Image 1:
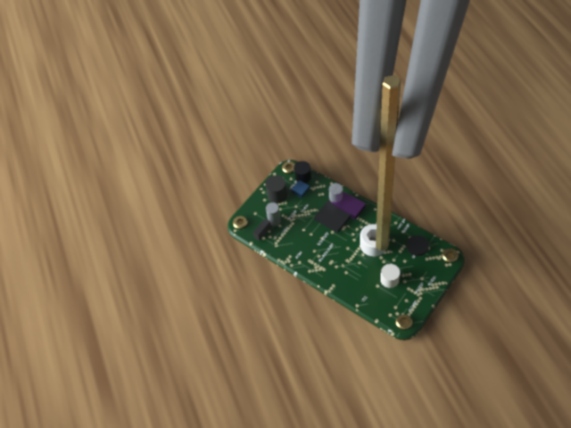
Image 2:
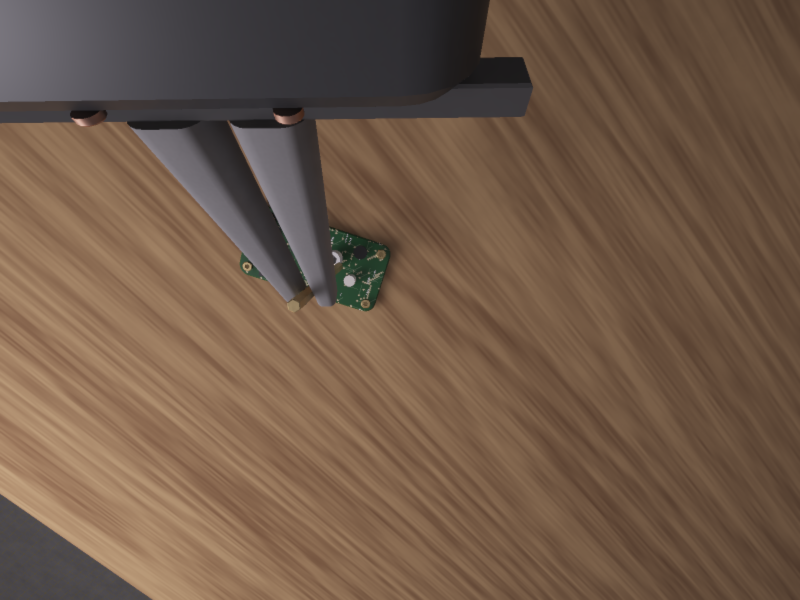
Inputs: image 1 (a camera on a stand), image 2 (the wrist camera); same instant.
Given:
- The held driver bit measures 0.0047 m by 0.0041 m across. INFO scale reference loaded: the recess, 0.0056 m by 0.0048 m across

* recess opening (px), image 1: (374, 235)
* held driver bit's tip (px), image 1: (382, 245)
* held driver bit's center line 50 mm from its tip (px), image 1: (387, 156)
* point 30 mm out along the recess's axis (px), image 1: (376, 185)
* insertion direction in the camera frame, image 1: [0.09, 0.54, 0.83]
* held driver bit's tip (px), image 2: (339, 266)
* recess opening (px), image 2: (332, 259)
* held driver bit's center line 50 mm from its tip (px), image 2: (316, 285)
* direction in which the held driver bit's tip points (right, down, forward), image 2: [0.00, -0.26, 0.97]
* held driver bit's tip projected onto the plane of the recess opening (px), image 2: (339, 266)
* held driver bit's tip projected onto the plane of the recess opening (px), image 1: (382, 245)
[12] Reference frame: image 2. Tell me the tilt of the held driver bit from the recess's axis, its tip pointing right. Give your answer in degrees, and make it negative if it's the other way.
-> 0
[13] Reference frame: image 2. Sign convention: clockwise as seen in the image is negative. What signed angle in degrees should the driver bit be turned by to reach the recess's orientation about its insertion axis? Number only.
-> -19
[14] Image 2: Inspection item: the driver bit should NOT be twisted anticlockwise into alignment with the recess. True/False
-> True
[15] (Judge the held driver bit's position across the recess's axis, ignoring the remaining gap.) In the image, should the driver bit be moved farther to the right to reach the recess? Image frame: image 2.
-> No
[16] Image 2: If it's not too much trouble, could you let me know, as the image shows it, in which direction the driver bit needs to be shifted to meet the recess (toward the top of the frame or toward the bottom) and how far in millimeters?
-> Toward the top of the frame, 3 mm
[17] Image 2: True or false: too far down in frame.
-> True
